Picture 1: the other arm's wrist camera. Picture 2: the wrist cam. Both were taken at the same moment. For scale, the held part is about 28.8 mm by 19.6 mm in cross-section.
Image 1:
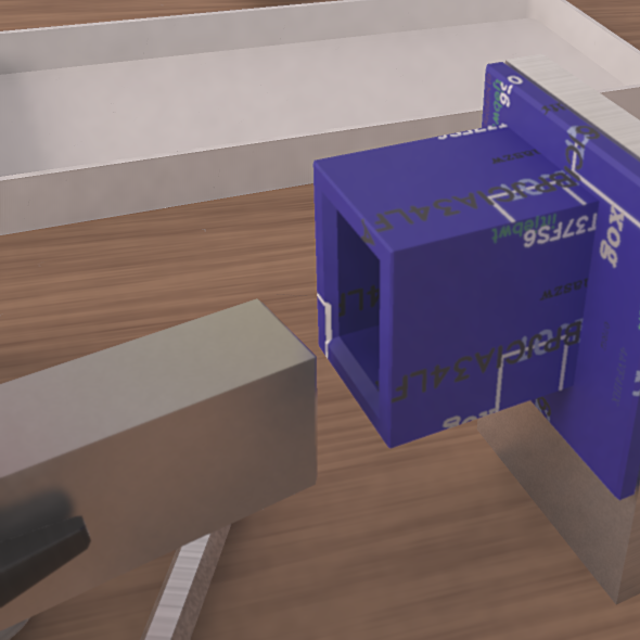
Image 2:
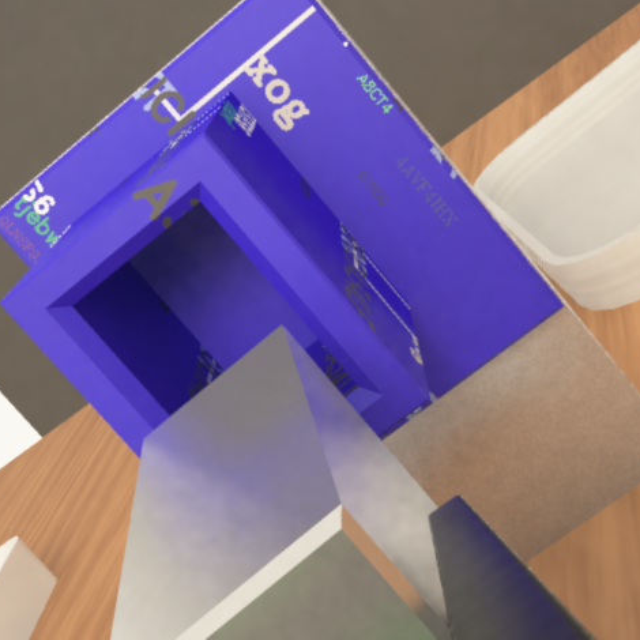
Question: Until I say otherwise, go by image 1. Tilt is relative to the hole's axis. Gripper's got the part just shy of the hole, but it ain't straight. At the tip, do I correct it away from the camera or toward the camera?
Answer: Toward
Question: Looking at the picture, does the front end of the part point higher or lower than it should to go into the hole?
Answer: higher
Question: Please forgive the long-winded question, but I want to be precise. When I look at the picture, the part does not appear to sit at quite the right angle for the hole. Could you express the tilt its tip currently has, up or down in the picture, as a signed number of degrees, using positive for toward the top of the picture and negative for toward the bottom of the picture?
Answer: +4.5°
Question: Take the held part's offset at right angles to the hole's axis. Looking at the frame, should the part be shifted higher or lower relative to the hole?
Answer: Higher
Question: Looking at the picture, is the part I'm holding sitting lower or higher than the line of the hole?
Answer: lower
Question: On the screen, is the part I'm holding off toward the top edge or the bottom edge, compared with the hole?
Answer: bottom
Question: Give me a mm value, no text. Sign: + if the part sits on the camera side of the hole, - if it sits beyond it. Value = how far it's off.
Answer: -8.2
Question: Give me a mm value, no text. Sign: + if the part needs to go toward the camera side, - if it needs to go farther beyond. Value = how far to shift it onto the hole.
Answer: 8.2
